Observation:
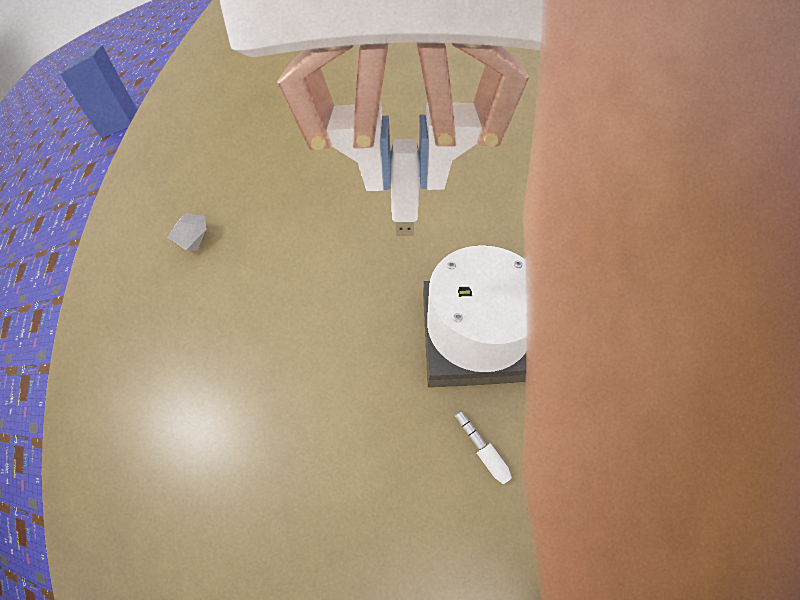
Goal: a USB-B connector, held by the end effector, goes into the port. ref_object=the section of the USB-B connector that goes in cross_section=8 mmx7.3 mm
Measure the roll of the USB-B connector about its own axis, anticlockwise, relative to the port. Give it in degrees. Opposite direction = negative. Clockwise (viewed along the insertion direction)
-1

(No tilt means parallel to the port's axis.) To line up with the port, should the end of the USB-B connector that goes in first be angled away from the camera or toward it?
toward

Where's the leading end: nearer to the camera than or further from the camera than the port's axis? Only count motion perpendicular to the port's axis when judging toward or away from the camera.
Nearer

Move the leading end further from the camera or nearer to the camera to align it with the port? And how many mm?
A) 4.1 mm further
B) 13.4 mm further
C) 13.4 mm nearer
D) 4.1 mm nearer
B

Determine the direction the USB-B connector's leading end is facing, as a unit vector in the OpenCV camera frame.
[-0.01, 0.47, 0.88]

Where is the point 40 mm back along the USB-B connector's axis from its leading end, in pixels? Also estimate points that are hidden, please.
(405, 165)

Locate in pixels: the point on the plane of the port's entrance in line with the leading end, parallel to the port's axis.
(406, 304)

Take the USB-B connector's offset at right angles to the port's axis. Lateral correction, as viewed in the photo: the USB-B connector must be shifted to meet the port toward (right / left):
Right

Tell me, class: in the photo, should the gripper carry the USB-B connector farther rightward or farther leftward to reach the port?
It should carry it farther rightward.

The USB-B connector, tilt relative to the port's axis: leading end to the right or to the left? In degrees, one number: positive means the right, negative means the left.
-2

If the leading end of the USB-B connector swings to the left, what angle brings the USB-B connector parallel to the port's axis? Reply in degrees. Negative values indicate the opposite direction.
-2

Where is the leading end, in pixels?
(404, 230)

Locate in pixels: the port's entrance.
(464, 291)

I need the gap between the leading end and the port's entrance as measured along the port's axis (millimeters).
60.1 mm

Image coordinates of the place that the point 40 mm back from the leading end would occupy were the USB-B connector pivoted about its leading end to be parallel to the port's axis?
(402, 156)

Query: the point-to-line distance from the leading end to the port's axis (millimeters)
36.3 mm
